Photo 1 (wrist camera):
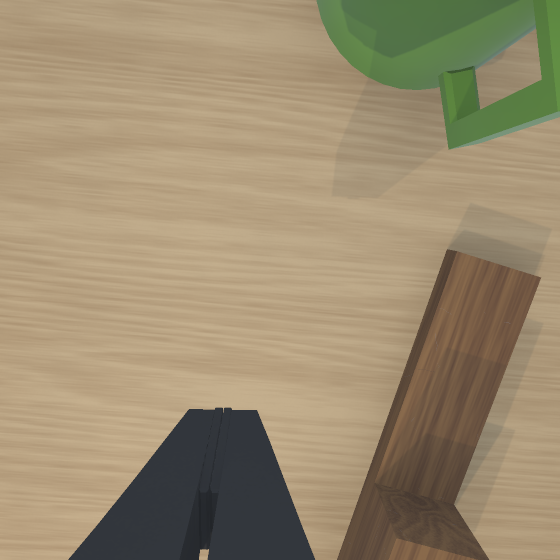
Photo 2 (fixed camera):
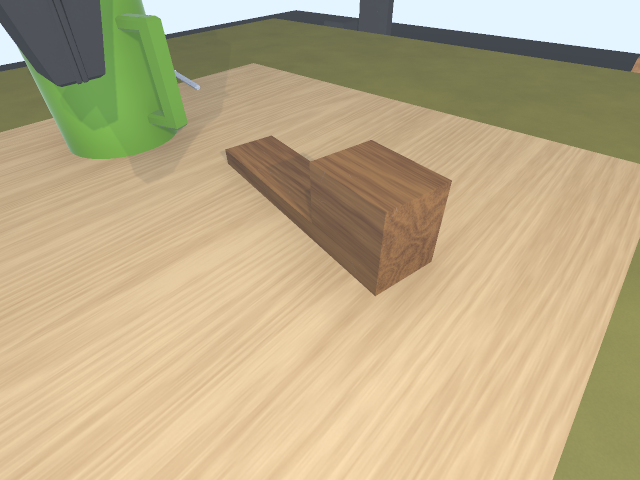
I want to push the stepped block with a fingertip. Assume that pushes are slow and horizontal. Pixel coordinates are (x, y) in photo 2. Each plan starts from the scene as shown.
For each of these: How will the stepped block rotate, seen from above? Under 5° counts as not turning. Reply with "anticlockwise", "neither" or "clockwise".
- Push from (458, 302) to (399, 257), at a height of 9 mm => neither
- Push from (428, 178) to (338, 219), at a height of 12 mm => clockwise
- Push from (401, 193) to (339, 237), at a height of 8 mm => clockwise
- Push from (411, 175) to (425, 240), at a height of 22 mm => clockwise
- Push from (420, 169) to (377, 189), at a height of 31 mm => clockwise
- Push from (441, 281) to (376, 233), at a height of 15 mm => neither
